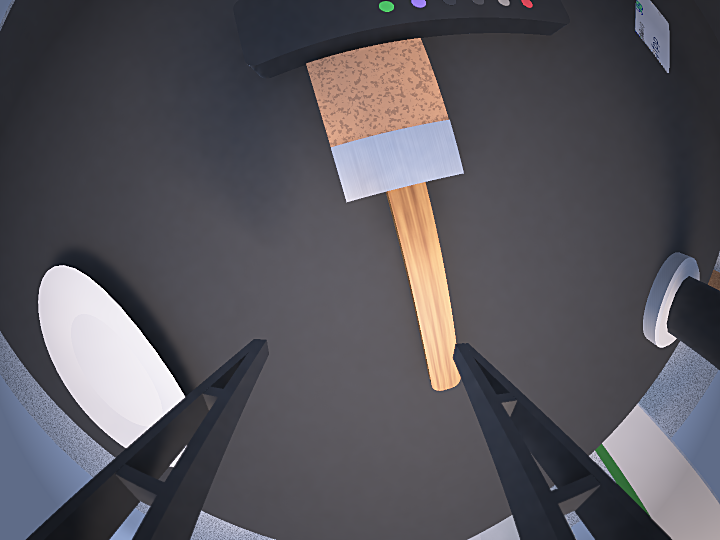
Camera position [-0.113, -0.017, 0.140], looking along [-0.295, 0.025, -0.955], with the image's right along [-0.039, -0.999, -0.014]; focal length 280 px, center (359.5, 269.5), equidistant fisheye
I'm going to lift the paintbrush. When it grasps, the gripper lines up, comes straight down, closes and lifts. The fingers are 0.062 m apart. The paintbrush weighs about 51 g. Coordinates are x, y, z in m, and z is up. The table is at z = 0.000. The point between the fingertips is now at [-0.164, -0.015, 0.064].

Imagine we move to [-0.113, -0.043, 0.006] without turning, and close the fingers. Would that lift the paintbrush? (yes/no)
no

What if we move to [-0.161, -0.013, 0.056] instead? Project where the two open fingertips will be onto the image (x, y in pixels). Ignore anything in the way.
[269, 329] and [445, 332]

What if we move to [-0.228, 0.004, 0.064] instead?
[260, 454] and [392, 464]

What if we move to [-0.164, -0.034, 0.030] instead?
[334, 304] and [472, 305]
